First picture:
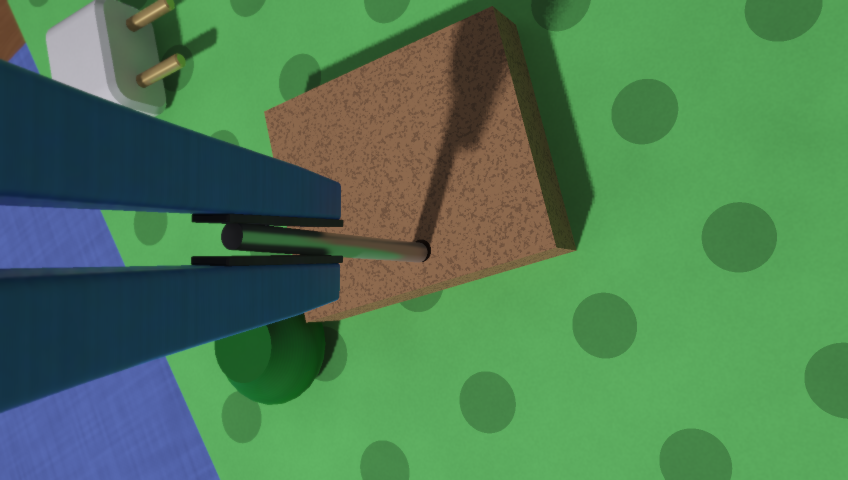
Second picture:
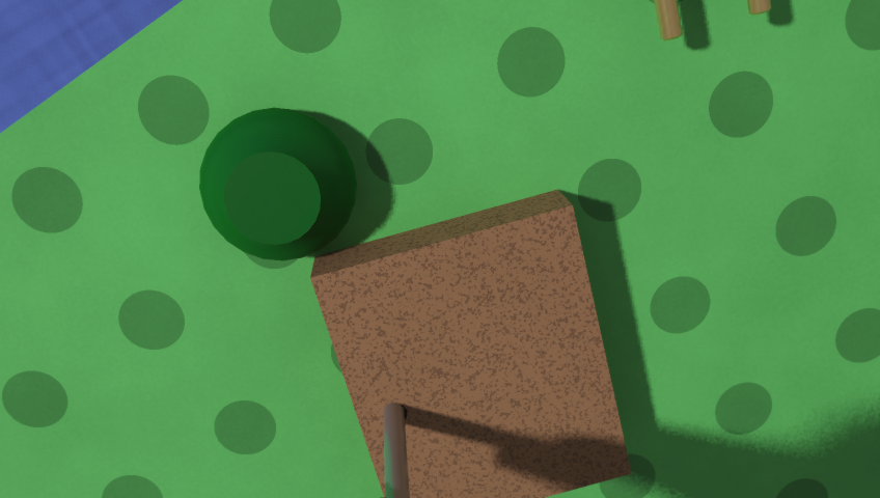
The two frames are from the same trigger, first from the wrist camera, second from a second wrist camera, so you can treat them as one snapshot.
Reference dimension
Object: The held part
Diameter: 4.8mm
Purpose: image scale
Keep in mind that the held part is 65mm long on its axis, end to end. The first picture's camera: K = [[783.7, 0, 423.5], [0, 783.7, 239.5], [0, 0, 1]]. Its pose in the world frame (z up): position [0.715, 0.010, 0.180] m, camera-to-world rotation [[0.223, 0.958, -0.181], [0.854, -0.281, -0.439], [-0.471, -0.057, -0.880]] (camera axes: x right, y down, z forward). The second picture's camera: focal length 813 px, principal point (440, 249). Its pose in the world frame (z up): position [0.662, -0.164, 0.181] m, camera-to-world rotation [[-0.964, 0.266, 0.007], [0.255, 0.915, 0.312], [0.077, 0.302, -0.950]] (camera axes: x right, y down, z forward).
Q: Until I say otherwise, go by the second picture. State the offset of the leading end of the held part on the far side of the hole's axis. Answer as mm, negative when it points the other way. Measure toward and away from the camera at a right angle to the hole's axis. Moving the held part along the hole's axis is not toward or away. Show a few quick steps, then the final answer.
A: The second picture: leading end at (393, 411), hole at (395, 413)
The first picture: leading end at (418, 252), hole at (421, 250)
Let g be the gap along the axis, d the offset away from the second picture's camera, and s the offset to the right in the second picture
s ≈ -0.4 mm
In the second picture it looks -0.5 mm out along the axis: 0.49 g + 0.87 d = -0.5
In the first picture it looks 0.5 mm out along the axis: 0.48 g - 0.87 d + 0.11 s = 0.5
Solving: g = 0.0 mm, d = -0.6 mm
So: -0.6

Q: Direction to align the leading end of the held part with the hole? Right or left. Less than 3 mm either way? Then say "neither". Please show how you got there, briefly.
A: Leading end at (393, 411), hole at (395, 413)
Gap along the axis ≈ 0.1 mm
Pushed straight in, it lands at (393, 411)
Its miss has a component of 1.8 px left
Scale that way ≈ 4.38 px/mm
Offset = 1.8 / 4.38 = 0.4 mm
So: neither
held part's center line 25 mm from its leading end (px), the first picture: (362, 247)
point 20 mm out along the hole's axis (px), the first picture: (377, 246)
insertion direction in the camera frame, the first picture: [0.47, 0.06, 0.88]
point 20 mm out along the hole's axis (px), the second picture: (397, 461)
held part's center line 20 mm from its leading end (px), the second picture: (395, 459)
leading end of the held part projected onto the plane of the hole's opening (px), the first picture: (418, 252)

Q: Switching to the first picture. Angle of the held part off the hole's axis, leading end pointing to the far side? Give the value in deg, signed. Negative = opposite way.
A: 0
